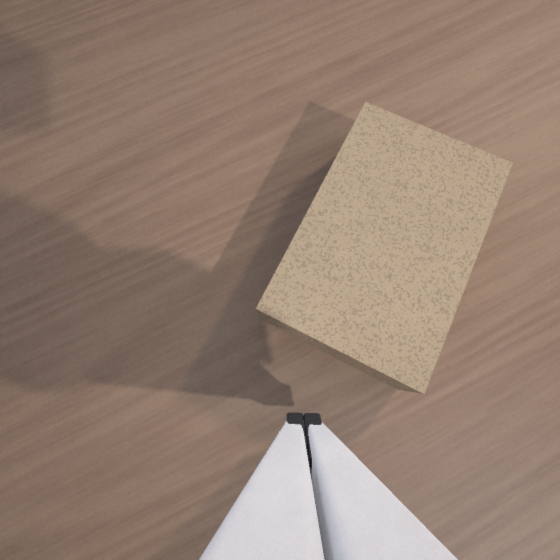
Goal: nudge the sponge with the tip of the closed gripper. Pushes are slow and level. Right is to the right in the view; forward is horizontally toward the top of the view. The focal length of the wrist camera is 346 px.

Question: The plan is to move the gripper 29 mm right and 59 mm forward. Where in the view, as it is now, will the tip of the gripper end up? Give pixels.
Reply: [365, 278]

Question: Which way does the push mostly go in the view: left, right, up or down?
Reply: up

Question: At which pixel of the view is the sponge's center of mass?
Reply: [381, 244]

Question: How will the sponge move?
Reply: It slides along with almost no turn.
